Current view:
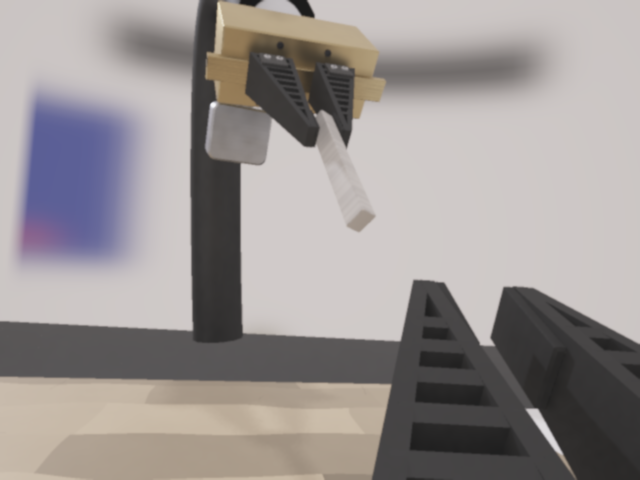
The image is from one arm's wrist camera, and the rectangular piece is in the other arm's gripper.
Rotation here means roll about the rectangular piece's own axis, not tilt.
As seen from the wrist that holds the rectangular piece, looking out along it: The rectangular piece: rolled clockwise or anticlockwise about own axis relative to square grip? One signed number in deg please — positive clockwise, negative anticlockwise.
-26
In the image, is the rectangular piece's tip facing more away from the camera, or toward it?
toward
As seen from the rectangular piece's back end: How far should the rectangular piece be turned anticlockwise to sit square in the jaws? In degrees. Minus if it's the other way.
-26
